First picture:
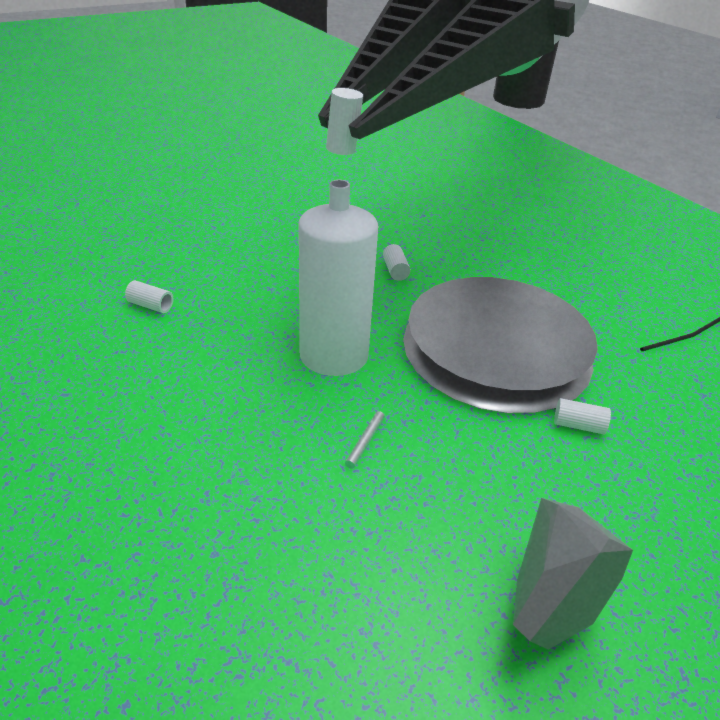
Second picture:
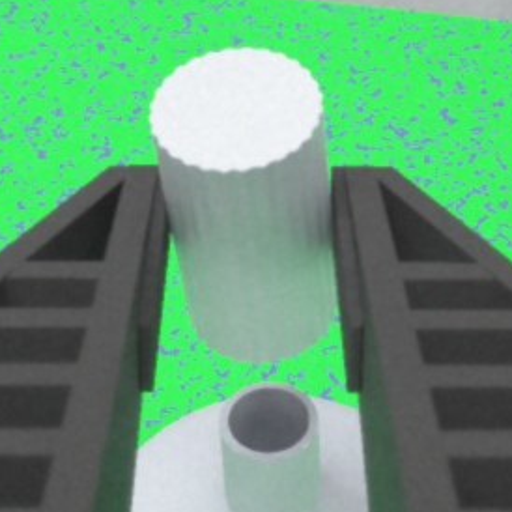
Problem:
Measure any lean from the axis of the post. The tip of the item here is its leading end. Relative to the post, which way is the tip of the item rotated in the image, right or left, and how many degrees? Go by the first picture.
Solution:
Left, 5 degrees
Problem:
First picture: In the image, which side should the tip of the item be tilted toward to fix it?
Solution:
Right
